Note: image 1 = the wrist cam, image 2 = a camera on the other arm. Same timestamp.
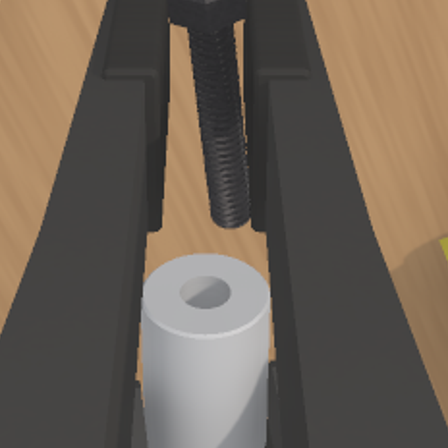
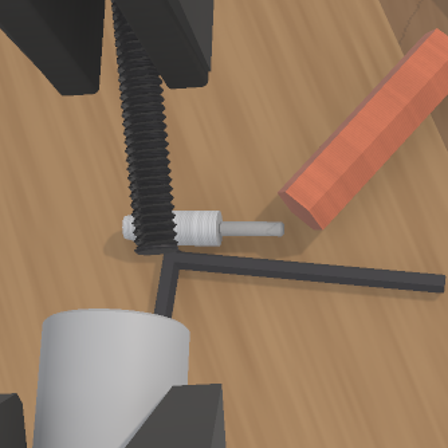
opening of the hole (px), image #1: (205, 292)
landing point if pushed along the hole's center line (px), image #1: (230, 277)
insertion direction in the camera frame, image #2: [-0.02, 0.97, -0.23]
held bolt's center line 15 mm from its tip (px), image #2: (146, 140)
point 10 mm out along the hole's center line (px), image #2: (121, 252)
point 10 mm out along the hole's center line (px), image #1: (205, 233)
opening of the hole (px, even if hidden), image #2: (117, 326)
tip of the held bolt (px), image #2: (157, 251)
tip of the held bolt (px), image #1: (231, 214)
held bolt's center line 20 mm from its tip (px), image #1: (219, 108)
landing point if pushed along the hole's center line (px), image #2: (152, 332)
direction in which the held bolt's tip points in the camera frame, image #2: [0.10, 0.99, -0.05]
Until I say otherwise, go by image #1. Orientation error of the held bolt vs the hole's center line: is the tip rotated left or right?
right
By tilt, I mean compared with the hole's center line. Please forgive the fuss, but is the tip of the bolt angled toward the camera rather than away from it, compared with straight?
No
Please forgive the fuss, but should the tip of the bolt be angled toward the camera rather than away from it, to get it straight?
Yes
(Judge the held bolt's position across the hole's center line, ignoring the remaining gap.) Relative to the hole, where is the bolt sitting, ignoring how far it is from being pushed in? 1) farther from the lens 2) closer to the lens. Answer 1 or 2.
1
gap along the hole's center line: 11 mm
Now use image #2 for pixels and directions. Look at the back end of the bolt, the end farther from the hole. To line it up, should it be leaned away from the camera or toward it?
Away
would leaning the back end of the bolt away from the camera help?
yes
